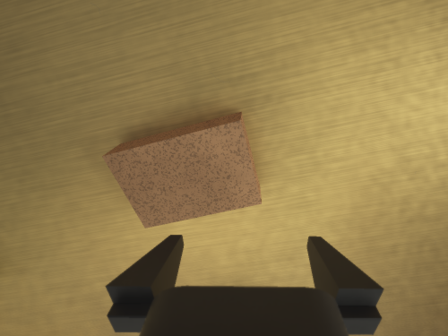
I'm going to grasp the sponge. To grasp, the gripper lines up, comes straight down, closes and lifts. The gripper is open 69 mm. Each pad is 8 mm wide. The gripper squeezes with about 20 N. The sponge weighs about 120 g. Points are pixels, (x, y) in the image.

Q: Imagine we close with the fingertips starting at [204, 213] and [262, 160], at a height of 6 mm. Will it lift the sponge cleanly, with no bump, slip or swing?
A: No.
